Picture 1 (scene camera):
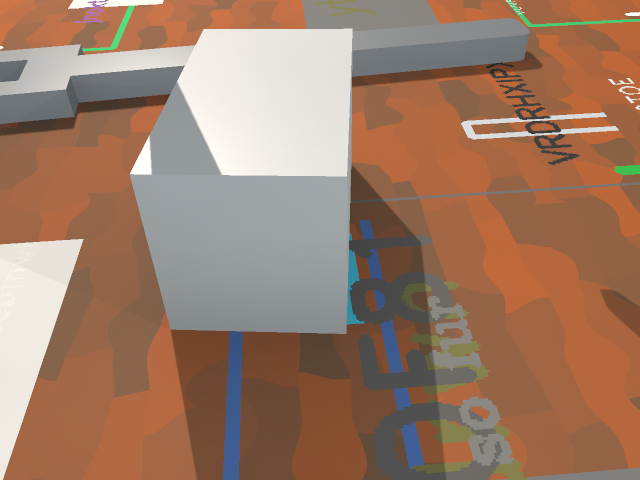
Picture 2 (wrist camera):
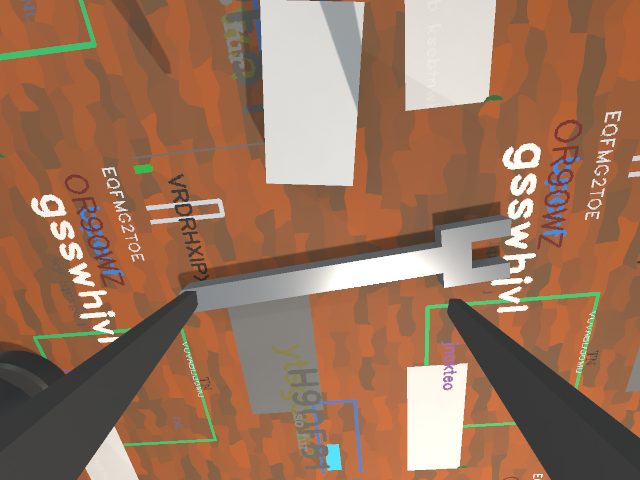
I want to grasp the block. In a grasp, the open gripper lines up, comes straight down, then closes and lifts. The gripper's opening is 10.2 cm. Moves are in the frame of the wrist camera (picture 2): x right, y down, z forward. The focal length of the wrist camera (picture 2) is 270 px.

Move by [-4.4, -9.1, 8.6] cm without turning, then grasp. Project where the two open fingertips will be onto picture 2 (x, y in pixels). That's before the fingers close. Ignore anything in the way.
[191, 146] and [331, 149]

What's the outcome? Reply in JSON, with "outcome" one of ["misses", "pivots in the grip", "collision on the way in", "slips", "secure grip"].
{"outcome": "collision on the way in"}

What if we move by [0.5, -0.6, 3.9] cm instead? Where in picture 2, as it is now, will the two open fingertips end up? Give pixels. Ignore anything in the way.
[237, 271] and [423, 276]

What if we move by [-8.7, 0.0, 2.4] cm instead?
[44, 287] and [248, 293]
